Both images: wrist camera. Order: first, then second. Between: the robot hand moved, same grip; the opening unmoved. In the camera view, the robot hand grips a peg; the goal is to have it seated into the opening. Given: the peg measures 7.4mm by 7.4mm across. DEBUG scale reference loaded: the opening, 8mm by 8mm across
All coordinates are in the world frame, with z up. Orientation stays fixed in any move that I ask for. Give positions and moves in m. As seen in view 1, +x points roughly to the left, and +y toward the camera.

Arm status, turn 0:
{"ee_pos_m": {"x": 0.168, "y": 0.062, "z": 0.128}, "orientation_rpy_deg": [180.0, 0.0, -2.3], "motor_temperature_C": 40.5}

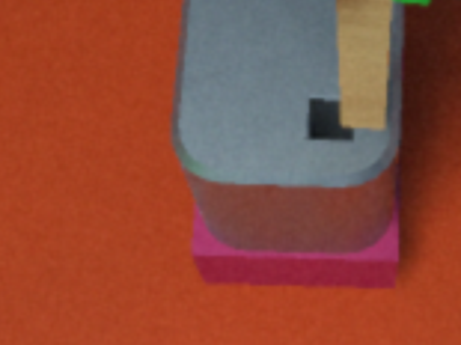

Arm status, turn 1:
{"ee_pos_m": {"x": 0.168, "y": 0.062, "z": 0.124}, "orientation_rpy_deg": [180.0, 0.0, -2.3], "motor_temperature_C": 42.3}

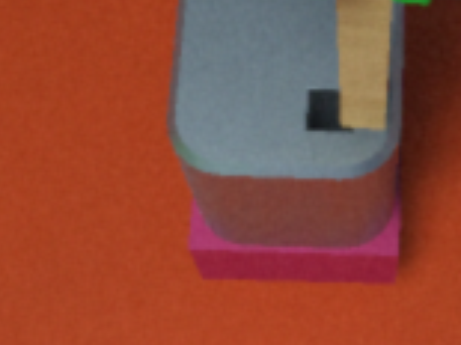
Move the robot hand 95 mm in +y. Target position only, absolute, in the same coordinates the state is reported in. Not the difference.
{"x": 0.168, "y": 0.157, "z": 0.124}

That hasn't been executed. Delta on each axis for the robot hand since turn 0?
{"x": 0.000, "y": 0.000, "z": -0.004}
